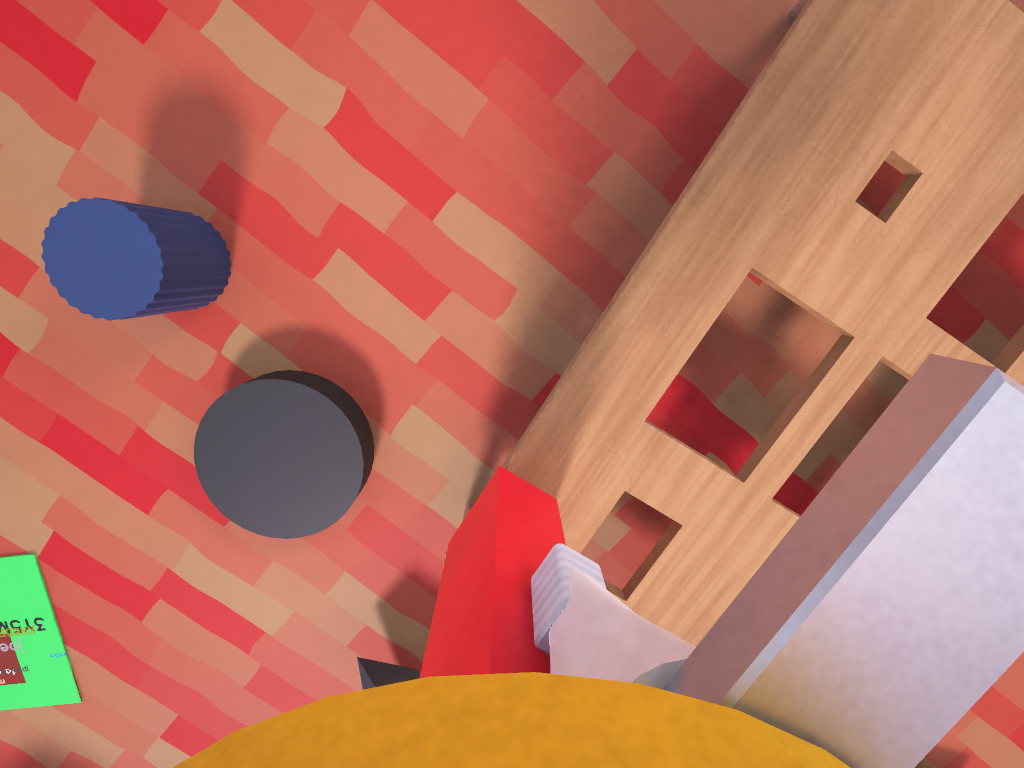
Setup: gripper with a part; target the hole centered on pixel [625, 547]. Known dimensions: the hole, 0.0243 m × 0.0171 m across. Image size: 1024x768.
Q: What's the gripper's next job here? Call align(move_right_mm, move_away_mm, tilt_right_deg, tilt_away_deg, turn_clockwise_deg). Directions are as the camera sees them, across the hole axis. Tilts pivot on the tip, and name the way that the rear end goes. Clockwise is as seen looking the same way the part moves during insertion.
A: align(28.0, 13.3, 0, 0, 0)

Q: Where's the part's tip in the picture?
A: [502, 520]

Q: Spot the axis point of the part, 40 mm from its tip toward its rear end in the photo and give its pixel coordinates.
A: [499, 627]

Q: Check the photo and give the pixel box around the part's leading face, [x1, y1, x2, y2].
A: [449, 465, 556, 573]

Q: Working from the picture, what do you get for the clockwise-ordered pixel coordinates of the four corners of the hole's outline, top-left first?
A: [624, 490], [682, 525], [626, 601], [569, 568]

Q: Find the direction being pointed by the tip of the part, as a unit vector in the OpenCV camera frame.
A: [0.00, -0.21, 0.98]

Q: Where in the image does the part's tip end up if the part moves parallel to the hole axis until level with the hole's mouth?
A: [502, 520]
